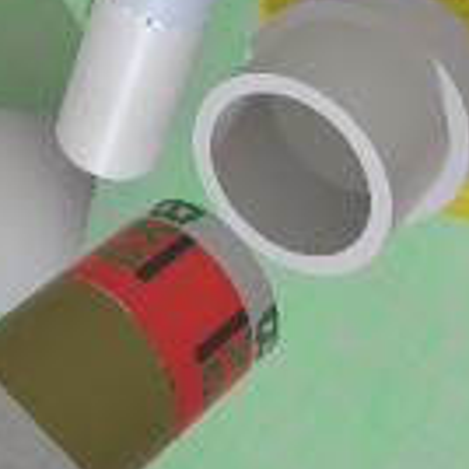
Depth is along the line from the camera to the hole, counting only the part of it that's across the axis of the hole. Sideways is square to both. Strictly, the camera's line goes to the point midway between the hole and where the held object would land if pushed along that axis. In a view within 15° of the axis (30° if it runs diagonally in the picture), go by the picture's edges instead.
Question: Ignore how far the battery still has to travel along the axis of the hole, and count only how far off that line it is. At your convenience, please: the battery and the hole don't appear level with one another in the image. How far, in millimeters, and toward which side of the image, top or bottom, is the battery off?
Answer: Toward the bottom, 1.5 mm
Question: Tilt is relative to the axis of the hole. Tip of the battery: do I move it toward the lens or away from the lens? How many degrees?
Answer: Away from the lens, 9°
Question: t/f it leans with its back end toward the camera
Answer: false
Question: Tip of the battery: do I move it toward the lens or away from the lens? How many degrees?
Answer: Away from the lens, 9°
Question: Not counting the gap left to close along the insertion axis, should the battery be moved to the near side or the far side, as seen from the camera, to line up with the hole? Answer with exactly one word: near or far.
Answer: far
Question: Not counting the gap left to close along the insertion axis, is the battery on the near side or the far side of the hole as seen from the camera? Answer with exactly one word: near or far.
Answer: near
